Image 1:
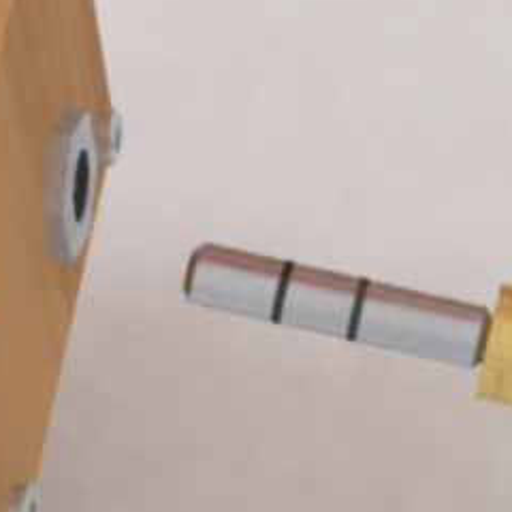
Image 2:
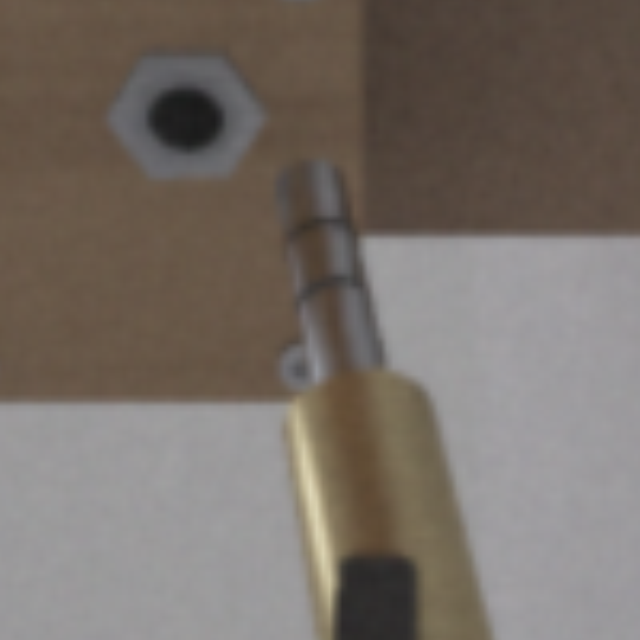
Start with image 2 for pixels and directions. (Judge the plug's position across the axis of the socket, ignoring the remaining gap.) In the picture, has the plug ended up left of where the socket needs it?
No
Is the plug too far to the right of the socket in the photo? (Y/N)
Y
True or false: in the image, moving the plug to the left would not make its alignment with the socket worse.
True
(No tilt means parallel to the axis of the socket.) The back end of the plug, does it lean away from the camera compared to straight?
Yes
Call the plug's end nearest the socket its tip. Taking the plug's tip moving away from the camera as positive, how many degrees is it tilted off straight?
-5°
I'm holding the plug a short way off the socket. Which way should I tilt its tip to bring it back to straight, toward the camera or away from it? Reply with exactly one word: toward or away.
away
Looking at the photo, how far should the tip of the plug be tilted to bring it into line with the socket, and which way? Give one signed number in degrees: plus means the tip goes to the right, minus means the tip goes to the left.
8°
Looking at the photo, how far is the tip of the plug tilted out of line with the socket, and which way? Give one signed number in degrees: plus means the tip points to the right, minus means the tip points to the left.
-8°
